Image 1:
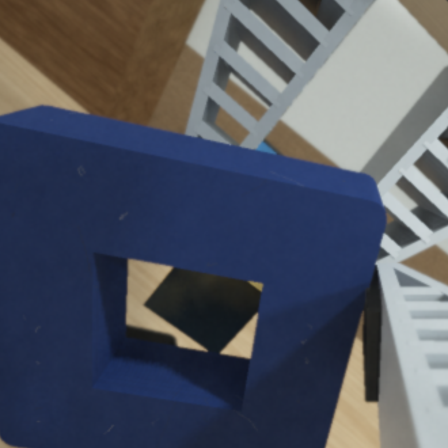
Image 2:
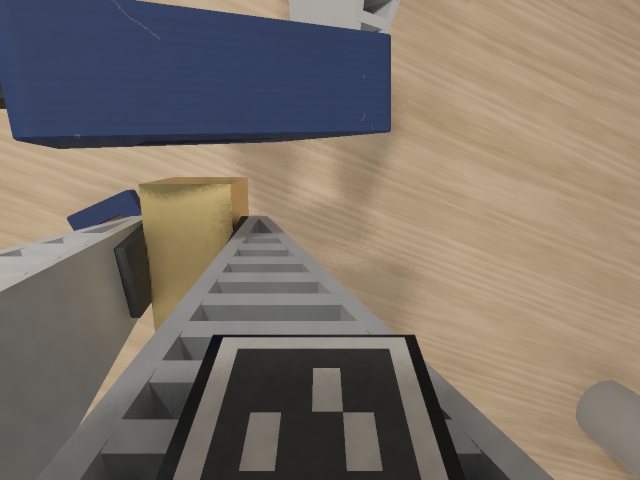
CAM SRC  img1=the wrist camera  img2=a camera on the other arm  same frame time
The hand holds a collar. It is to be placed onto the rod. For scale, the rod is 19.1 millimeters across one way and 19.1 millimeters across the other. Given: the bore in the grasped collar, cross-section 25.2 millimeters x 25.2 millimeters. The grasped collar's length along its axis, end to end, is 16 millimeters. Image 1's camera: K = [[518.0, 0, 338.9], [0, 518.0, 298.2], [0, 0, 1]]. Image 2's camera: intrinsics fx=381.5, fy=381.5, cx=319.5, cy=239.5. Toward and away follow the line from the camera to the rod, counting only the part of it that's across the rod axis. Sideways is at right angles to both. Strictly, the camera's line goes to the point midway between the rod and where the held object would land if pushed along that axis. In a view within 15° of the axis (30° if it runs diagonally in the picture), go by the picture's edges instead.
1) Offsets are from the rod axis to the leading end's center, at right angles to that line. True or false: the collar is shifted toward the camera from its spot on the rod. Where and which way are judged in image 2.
True

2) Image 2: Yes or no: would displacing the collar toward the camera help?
No

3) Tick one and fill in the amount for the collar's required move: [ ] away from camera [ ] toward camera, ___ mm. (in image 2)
Away from camera, 5.9 mm

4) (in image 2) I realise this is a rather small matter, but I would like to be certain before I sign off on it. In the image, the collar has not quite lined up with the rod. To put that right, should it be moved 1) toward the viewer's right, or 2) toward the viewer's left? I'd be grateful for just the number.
2

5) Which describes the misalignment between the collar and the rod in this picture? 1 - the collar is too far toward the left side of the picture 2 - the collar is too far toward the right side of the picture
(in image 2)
2

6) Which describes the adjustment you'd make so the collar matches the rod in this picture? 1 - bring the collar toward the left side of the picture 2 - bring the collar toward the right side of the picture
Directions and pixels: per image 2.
1

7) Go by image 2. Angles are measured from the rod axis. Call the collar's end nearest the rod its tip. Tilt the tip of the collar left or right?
Left

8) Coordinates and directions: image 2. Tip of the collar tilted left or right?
Right
